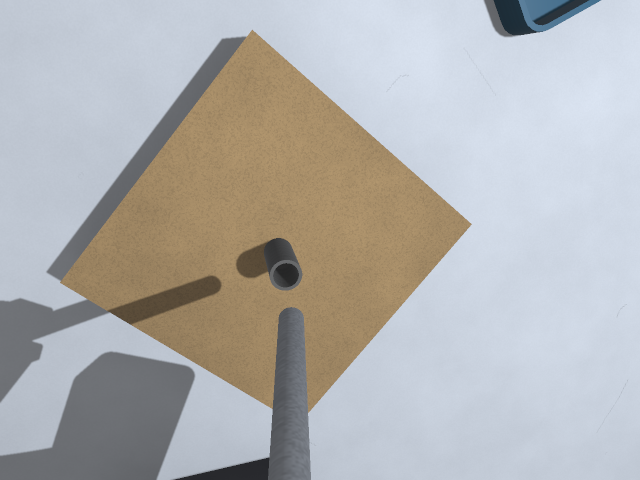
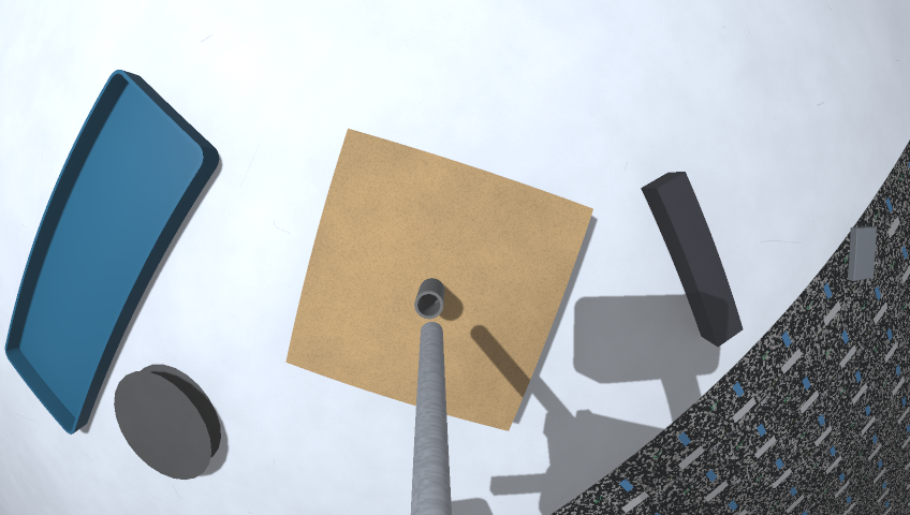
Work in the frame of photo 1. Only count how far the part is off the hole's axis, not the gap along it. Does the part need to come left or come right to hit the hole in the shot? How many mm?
Right, 3 mm
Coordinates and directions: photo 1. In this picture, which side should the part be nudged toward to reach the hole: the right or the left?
It should be nudged toward the right.
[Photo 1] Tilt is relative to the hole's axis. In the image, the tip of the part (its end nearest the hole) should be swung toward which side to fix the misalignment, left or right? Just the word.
left
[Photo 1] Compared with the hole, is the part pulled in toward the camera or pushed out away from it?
Pushed out
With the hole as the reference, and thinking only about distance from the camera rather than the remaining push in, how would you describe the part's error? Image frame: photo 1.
Further from the camera than the target
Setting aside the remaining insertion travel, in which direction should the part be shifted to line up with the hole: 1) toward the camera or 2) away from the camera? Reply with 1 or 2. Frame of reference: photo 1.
1
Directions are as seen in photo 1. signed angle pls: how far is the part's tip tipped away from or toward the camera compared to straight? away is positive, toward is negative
+3°
